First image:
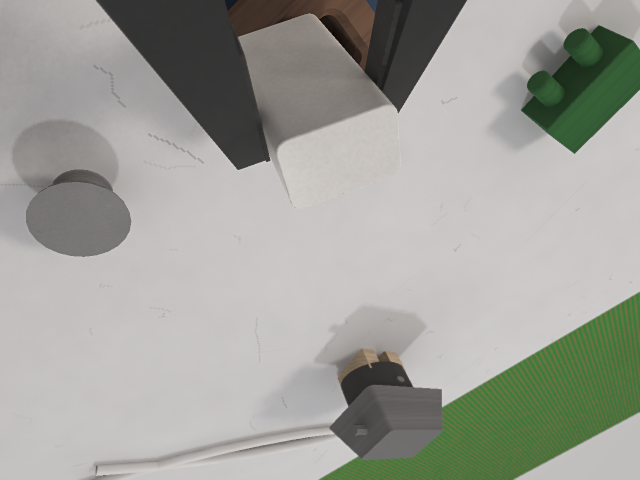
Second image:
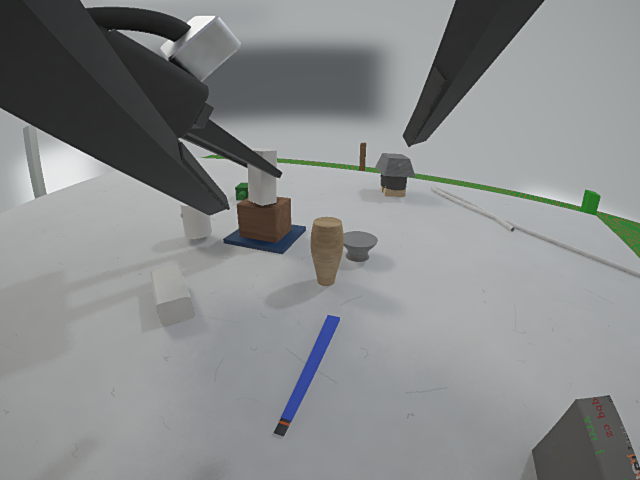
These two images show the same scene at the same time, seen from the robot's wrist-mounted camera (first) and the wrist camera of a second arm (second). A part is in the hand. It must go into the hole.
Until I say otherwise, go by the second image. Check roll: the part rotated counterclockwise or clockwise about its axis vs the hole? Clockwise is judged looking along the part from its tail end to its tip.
Clockwise
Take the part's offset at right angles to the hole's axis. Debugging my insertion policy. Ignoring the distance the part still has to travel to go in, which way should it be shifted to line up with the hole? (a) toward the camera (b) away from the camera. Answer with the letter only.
b
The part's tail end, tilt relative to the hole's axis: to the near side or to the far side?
Far side
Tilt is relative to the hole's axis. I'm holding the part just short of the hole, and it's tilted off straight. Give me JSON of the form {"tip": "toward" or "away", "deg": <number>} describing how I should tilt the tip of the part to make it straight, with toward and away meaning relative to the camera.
{"tip": "away", "deg": 1.7}
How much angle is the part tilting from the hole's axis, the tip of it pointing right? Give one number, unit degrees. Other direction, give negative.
-2.0
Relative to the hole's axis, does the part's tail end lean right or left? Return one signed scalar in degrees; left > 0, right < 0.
-2.0
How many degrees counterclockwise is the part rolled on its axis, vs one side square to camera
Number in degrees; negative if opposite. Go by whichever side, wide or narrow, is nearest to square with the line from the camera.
34.1
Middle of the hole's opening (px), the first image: (317, 70)
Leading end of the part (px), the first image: (279, 58)
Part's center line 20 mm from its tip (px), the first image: (304, 99)
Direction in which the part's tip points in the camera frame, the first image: [-0.31, -0.68, 0.67]
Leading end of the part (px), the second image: (262, 201)
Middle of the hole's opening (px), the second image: (263, 201)
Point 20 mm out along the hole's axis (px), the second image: (262, 178)
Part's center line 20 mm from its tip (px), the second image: (262, 177)
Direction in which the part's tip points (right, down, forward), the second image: [-0.04, 0.92, 0.39]
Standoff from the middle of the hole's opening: 3.7 mm
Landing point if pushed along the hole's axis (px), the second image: (262, 205)
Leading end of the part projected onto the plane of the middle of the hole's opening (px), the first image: (275, 52)
